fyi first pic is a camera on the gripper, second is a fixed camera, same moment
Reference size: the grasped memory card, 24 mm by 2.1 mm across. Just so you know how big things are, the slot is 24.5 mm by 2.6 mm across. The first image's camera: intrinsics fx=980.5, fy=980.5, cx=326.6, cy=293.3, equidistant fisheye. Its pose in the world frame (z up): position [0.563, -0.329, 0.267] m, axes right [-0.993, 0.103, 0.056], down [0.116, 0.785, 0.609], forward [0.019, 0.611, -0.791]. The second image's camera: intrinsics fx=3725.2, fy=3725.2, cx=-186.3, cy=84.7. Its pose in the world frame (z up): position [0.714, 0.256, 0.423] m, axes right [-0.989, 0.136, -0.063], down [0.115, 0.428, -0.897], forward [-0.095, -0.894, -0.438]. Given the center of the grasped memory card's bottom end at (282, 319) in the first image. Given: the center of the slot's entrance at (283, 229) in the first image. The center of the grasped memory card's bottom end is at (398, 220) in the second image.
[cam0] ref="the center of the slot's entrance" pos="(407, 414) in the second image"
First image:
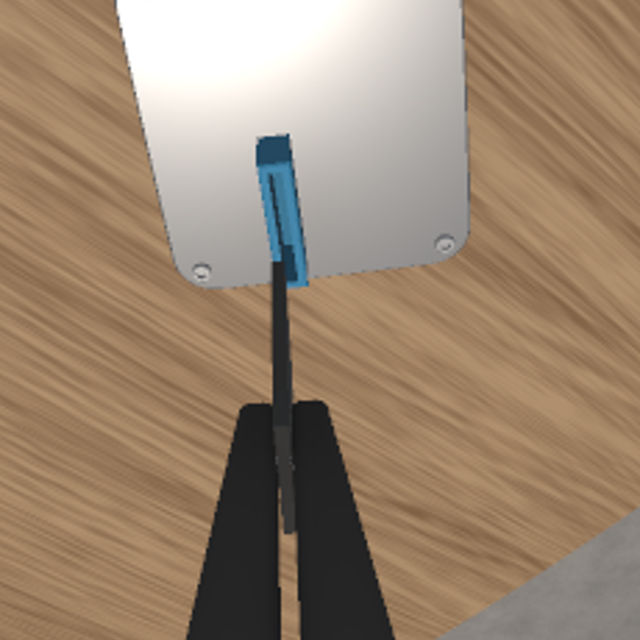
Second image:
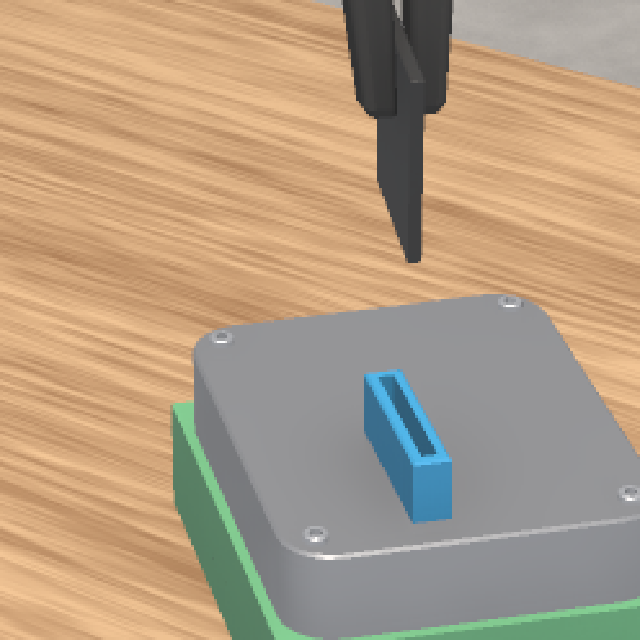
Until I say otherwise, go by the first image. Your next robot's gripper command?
Tilt the grasped memory card's rear end 5° closer to the camera, pivoting on its leading end. Roll it 5° counterclockwise, as seen from its rear end. Shift the grasped memory card 0.08 cm right and 0.46 cm farther from the camera. Then push it straight in.
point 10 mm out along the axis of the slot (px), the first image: (284, 261)
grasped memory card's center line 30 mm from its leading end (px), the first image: (286, 472)
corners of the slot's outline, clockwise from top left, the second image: (377, 376), (393, 374), (437, 454), (421, 456)
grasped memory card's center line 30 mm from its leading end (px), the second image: (401, 51)
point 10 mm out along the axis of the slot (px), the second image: (407, 359)
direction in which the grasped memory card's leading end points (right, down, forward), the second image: [0.07, 0.86, 0.51]
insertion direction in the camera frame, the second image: [0.06, 0.90, 0.44]
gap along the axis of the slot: 3.19 cm
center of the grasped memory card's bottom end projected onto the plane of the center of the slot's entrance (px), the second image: (397, 400)
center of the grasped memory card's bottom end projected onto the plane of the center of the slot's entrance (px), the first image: (278, 209)
